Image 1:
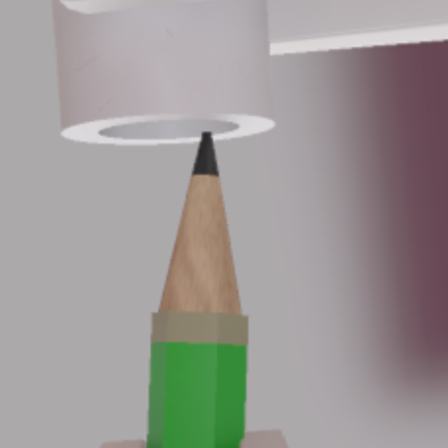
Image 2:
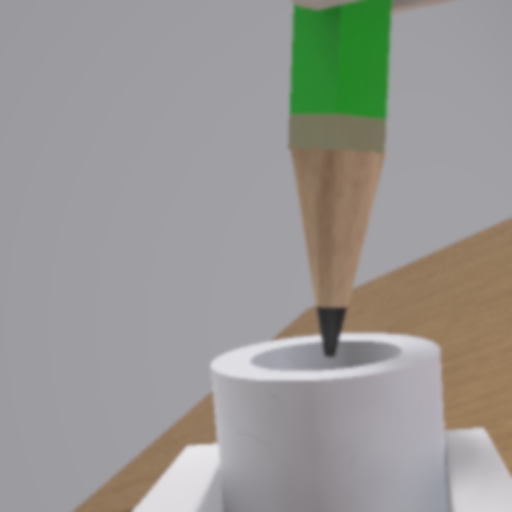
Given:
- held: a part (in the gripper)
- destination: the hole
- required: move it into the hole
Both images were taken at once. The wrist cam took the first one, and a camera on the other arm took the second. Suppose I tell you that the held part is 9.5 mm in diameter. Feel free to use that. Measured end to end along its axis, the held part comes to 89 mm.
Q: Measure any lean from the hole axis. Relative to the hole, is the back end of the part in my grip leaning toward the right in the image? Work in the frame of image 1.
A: No
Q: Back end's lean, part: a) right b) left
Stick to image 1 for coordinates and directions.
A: b
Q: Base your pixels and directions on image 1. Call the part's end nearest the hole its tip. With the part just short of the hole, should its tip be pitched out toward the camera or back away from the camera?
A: Out toward the camera
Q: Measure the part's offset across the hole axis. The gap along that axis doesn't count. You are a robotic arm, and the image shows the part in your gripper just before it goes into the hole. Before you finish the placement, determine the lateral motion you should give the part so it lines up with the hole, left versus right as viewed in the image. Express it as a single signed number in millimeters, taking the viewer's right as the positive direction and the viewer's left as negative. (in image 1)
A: -3.6 mm
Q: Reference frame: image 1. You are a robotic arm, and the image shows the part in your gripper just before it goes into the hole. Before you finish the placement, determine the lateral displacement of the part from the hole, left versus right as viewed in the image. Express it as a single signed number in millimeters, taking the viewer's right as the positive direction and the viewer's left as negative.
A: +3.6 mm
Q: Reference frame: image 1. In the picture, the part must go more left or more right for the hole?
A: More left
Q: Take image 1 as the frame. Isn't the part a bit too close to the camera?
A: Yes
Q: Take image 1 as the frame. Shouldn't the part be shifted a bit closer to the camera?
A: No
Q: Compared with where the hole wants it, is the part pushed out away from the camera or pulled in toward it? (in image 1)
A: Pulled in
